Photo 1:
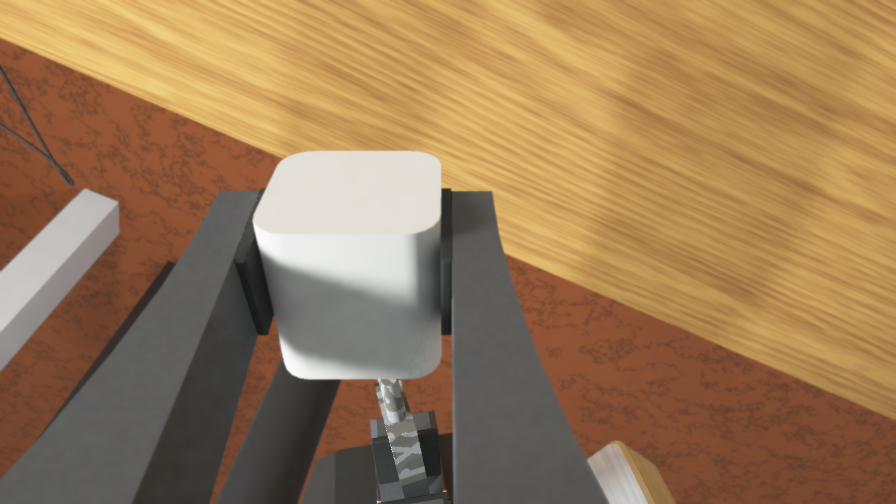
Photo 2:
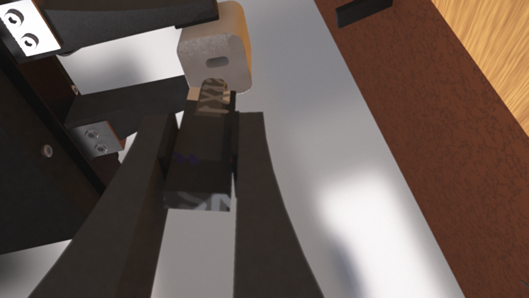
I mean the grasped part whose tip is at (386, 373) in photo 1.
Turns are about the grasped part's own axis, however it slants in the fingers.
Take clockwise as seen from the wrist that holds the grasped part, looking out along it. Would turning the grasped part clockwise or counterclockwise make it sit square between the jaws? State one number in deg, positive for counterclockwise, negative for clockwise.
8
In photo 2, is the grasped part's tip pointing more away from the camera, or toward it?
away
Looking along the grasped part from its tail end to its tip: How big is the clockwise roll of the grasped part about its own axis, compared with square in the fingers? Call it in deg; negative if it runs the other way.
8
